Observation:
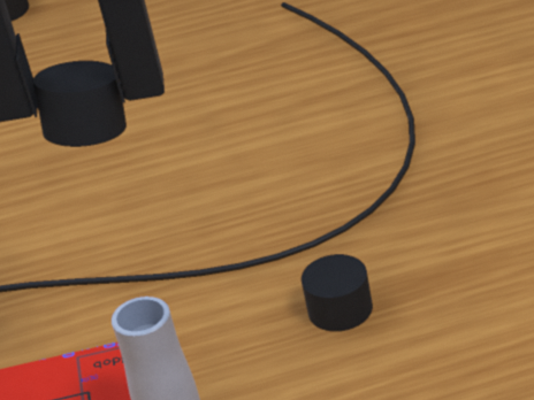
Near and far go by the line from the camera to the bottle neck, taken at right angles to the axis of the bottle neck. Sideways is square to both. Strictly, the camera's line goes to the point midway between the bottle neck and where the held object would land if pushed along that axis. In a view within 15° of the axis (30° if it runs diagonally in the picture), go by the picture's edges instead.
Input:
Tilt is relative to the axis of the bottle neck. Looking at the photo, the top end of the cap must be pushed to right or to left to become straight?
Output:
left
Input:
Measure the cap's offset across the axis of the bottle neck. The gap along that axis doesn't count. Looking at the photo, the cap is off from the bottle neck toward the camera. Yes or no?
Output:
No
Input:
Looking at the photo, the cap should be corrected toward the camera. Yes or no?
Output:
Yes
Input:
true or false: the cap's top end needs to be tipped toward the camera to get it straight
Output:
true
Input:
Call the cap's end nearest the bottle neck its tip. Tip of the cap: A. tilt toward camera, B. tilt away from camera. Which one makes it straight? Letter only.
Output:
B
